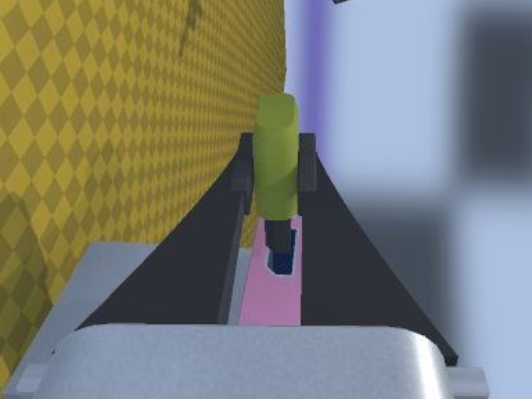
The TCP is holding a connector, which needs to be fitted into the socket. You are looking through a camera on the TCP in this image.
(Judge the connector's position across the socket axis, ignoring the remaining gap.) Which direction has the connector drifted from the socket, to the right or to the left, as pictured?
It has drifted to the left.
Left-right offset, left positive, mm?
1 mm
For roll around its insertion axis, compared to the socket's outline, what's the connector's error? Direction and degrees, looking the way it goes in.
Counterclockwise 3°
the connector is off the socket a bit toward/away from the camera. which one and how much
away, 2 mm
